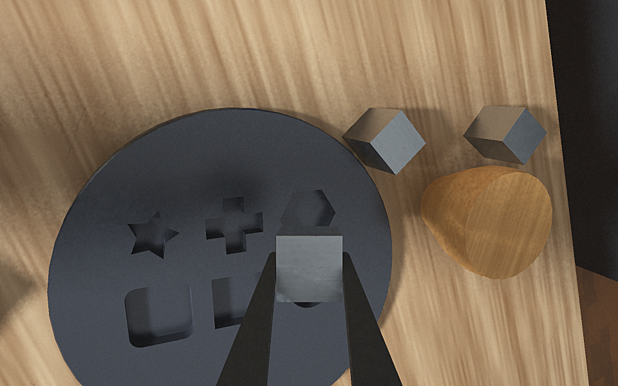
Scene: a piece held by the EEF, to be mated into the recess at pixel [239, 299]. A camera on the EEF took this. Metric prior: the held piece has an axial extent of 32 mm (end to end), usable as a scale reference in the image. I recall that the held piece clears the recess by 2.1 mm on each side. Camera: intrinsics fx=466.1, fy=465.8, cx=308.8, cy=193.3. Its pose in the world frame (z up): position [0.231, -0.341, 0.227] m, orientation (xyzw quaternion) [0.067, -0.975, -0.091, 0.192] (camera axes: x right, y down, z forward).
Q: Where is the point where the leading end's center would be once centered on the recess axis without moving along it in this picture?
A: (267, 350)
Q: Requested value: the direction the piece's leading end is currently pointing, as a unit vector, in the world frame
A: [-0.38, 0.12, -0.92]
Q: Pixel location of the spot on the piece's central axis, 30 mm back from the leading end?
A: (309, 268)
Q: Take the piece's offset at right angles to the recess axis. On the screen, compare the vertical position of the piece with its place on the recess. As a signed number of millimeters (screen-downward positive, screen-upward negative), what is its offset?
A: -39.2 mm
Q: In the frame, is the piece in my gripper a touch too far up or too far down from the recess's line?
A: up
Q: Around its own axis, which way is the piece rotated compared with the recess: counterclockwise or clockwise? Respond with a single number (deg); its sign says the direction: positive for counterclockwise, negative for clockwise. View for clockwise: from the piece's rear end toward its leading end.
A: -4
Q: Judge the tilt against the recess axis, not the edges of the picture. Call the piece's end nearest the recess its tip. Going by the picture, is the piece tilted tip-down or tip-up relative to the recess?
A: tip-down
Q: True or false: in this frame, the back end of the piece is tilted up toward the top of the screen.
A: True
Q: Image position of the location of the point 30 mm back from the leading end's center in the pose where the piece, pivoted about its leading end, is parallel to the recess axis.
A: (340, 281)
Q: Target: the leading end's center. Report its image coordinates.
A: (309, 253)
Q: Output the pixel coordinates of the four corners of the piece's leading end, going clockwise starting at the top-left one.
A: (281, 226), (337, 226), (336, 281), (281, 281)
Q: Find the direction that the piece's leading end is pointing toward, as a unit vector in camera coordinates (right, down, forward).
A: [0.00, -0.03, 1.00]
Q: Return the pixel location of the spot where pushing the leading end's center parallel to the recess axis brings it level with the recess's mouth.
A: (273, 222)
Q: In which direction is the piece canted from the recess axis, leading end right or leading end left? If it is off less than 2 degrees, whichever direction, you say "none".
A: right
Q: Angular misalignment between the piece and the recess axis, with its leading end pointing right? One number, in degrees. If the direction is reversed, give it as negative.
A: 21
